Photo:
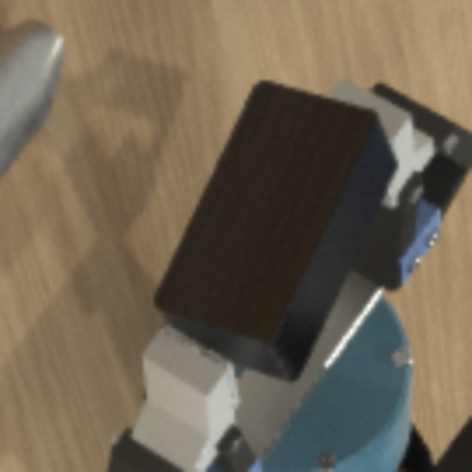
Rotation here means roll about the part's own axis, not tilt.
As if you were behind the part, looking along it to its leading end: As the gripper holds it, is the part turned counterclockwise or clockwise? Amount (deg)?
Clockwise, 9.4°
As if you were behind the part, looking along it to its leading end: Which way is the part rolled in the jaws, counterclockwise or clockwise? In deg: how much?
Clockwise, 9.4°
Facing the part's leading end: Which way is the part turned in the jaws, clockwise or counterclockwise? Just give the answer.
Counterclockwise
